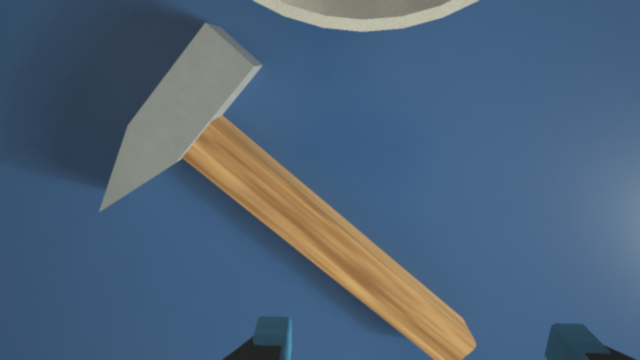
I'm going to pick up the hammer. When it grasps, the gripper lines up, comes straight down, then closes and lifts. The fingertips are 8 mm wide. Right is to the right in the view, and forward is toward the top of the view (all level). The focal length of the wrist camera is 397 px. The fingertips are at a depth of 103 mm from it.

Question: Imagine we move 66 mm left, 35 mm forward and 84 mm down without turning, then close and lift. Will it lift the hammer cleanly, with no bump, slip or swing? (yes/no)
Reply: no

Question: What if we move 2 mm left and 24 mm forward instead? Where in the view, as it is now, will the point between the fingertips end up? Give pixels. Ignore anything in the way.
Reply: (420, 253)

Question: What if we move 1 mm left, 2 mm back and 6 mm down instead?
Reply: (411, 328)
